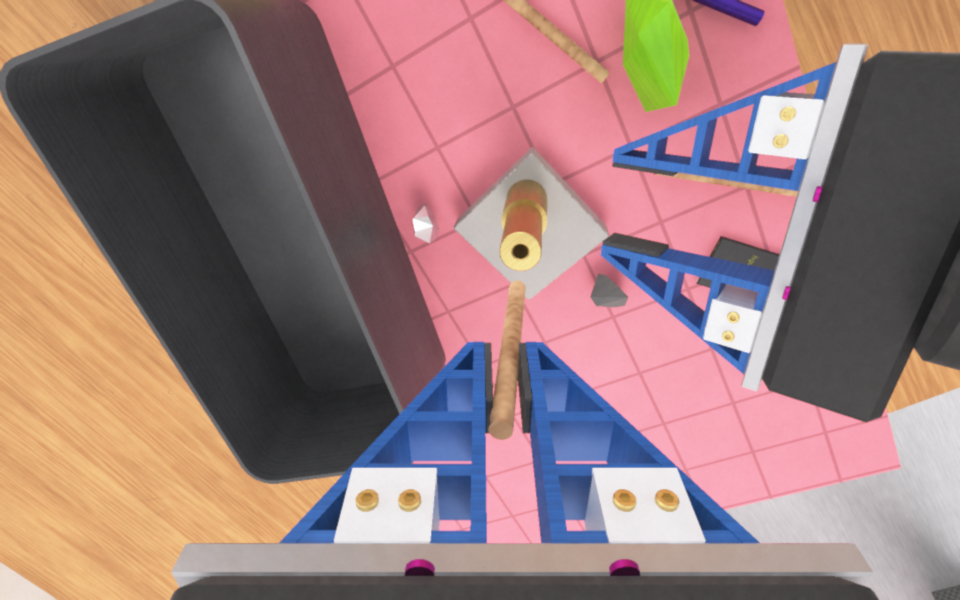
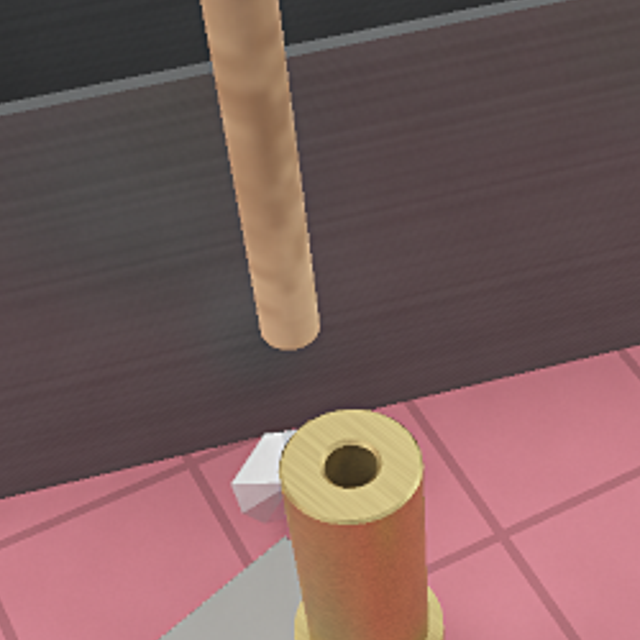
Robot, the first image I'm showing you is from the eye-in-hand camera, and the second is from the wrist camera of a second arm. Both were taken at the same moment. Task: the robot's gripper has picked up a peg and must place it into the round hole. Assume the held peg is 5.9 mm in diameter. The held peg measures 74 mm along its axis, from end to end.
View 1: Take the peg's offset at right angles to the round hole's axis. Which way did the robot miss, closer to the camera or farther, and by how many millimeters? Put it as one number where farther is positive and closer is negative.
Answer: +4 mm

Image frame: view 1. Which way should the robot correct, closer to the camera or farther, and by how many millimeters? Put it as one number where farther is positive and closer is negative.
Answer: -4 mm

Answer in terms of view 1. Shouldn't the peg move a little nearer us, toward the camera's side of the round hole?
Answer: Yes
